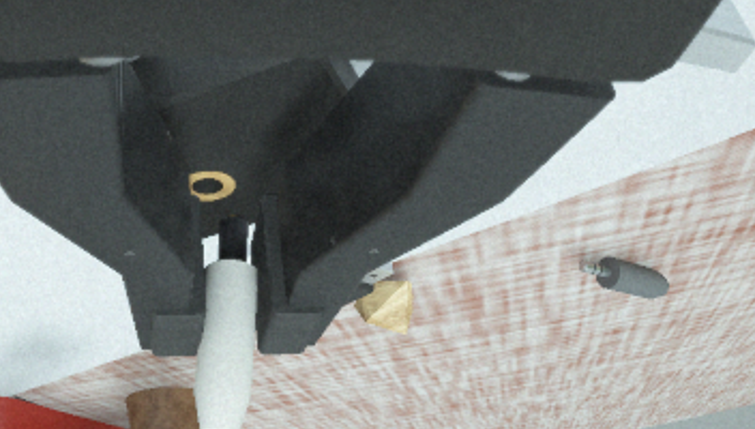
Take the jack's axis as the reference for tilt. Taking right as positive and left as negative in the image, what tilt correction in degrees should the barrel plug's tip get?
-7°

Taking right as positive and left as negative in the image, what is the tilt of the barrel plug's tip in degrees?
7°

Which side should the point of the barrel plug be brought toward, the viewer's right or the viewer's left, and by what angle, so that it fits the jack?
The viewer's left, 7°

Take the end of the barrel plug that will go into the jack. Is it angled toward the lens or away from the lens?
Away from the lens

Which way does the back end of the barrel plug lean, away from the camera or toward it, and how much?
Toward the camera, 2 degrees.

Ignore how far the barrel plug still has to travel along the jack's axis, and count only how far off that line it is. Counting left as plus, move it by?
4.7 mm
